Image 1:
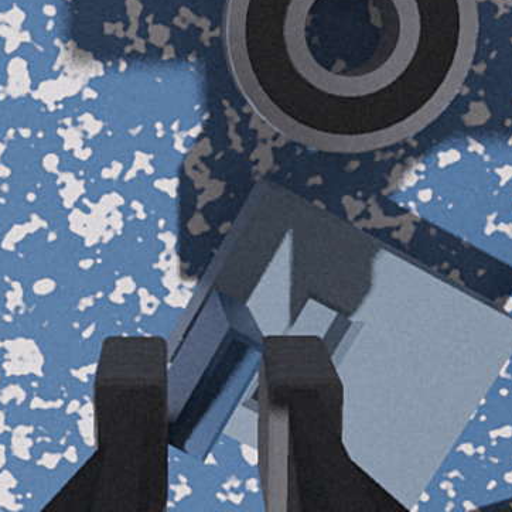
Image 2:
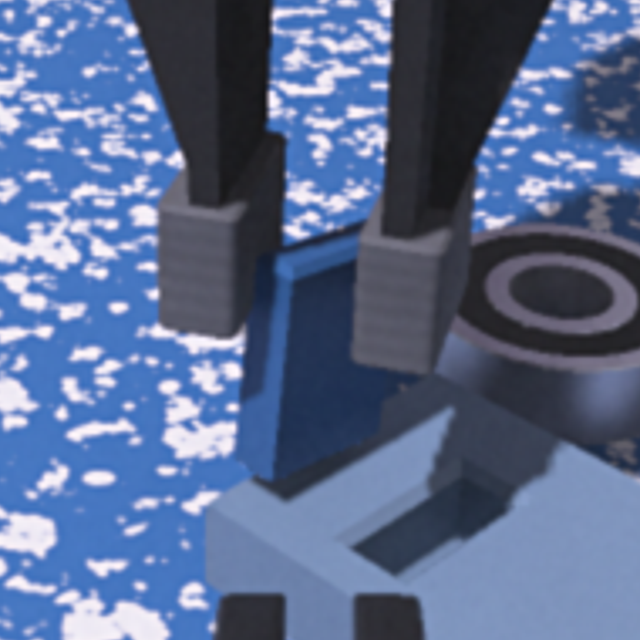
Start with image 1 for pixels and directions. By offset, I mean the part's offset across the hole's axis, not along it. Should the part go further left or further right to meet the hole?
right

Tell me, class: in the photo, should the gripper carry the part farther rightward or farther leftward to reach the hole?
It should carry it farther rightward.

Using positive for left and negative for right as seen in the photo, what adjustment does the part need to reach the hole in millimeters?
-13.8 mm

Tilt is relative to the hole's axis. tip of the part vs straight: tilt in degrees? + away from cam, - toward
+5°

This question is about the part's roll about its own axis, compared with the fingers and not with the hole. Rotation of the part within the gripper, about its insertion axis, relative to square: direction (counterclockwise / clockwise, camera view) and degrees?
clockwise, 30°

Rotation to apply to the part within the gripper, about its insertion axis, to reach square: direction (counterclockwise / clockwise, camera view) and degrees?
counterclockwise, 30°

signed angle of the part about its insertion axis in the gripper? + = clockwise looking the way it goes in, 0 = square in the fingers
+30°

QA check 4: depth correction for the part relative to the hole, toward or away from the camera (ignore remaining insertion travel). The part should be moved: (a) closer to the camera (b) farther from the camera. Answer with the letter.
b

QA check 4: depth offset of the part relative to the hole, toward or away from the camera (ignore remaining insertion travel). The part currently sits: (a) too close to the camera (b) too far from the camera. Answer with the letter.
a

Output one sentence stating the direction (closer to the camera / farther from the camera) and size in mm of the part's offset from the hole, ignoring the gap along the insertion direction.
The part is 7.6 mm closer to the camera.

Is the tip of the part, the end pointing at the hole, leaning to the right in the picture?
No

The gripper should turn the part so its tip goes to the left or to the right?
So the tip goes to the right.
